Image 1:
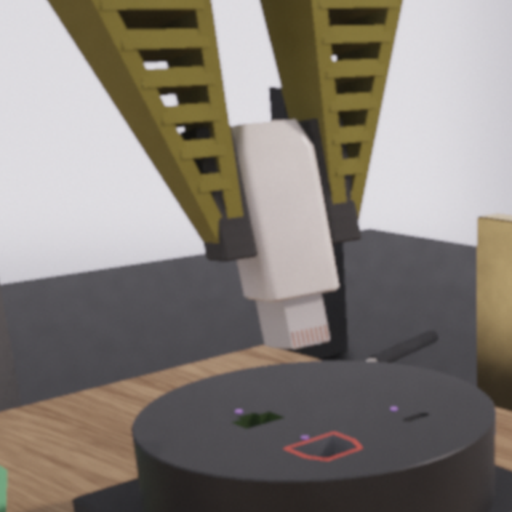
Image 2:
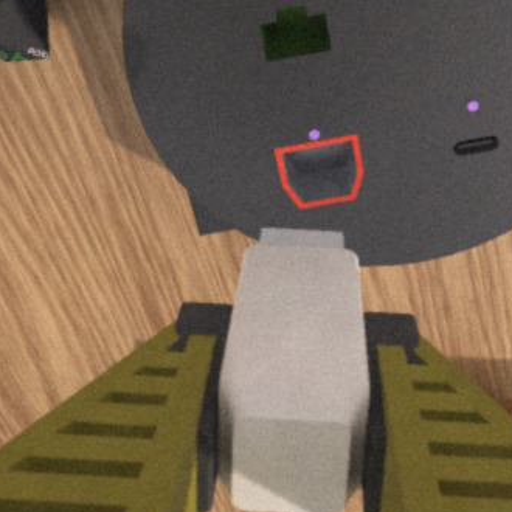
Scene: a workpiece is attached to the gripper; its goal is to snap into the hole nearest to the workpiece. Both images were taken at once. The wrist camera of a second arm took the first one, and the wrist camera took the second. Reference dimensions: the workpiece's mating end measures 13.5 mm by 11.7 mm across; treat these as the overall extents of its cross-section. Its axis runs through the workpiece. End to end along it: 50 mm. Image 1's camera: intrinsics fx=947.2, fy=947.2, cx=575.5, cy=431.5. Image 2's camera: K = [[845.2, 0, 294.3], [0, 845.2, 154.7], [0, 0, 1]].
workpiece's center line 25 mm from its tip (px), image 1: x=281, y=237
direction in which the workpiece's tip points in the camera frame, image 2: [0.03, -0.35, 0.94]

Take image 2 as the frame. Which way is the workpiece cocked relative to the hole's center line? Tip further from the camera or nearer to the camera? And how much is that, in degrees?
8° further

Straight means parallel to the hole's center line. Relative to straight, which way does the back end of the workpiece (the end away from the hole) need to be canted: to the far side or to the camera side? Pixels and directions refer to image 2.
Far side

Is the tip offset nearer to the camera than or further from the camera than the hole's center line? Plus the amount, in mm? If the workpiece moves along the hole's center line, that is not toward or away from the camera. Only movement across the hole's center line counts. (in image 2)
0.0 mm
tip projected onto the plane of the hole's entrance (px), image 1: x=308, y=452
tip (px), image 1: x=301, y=342
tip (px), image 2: x=300, y=260
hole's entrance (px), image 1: x=327, y=447
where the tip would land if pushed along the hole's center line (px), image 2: x=294, y=176
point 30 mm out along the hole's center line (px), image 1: x=320, y=333
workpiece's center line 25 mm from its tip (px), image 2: x=296, y=342

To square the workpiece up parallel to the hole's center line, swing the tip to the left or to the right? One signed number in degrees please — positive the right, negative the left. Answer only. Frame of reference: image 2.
-3

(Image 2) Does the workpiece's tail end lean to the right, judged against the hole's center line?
no
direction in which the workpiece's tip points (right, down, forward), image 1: [0.10, 0.95, 0.30]
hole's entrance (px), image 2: x=321, y=173

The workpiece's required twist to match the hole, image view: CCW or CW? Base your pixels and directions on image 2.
CCW

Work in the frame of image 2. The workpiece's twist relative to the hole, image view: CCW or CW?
CW
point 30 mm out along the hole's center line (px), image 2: x=333, y=262
